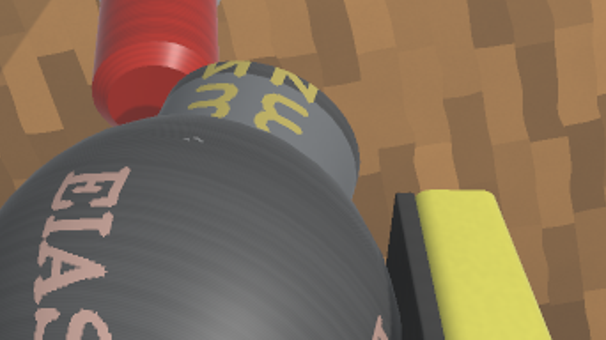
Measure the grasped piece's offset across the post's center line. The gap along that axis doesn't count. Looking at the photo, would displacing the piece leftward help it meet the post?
Yes
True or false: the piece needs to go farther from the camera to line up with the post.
True
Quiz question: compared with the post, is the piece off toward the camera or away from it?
Toward it
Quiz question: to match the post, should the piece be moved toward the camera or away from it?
Away from it
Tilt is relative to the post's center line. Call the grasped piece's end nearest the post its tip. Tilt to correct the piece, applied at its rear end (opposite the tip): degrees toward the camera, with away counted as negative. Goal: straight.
-2°
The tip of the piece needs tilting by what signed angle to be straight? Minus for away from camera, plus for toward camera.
+2°
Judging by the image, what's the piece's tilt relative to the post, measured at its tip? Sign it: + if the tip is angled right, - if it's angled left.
18°
